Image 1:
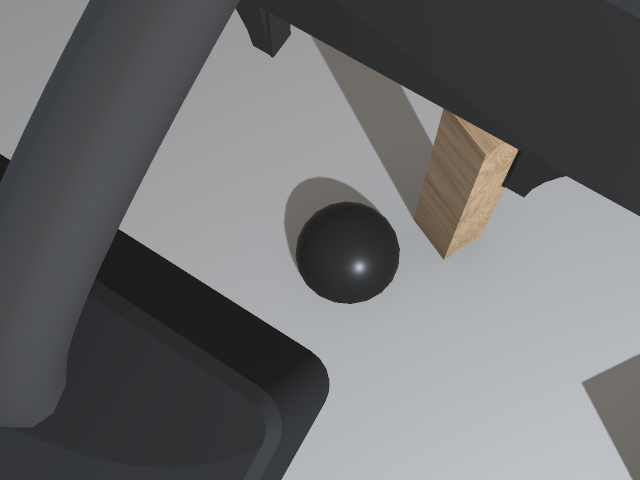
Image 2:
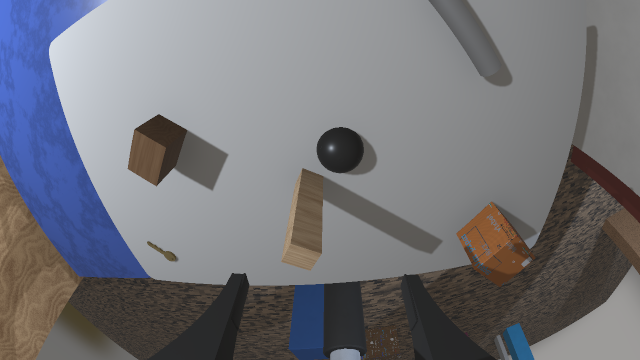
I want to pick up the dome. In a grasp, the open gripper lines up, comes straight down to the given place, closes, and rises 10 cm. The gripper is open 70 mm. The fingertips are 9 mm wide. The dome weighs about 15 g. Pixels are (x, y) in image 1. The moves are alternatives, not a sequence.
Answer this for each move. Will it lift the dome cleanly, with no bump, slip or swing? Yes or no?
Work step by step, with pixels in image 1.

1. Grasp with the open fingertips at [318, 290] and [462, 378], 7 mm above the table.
Way in: a finger hits the dome at [323, 277].
Answer: No

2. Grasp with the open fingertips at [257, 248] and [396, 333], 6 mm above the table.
Way in: clear.
The fingers overlap it by 10 mm from their tips.
They only catch its edge, so the first finger pushes it aside.
Answer: No
